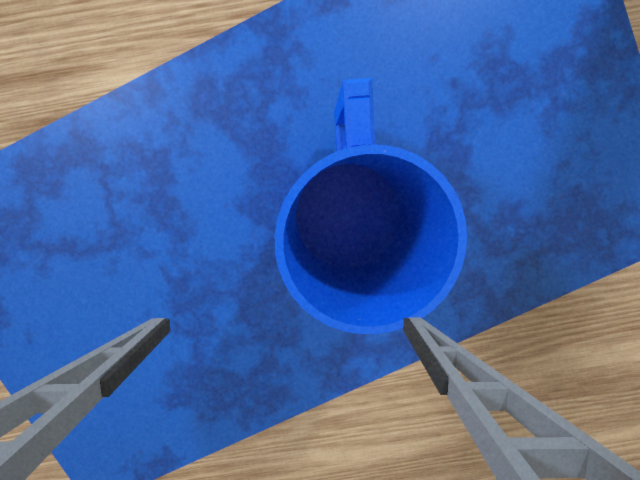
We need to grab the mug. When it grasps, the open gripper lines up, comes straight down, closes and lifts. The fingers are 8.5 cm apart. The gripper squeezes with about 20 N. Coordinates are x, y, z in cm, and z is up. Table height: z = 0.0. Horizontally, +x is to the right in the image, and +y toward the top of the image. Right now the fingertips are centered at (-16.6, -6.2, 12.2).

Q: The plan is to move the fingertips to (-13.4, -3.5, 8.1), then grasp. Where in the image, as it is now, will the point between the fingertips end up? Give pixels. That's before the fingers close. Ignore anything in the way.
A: (360, 232)

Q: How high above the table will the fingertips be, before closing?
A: 8.1 cm

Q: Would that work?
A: Yes.

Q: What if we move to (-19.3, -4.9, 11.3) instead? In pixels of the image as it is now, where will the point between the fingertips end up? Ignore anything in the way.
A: (219, 281)

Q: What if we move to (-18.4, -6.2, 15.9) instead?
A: (208, 381)

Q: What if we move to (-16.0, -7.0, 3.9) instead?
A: (307, 280)

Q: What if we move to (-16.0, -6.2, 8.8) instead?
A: (306, 294)

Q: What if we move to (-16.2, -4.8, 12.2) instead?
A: (297, 287)

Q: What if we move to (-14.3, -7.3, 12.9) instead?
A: (352, 359)

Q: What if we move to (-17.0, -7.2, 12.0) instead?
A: (276, 345)
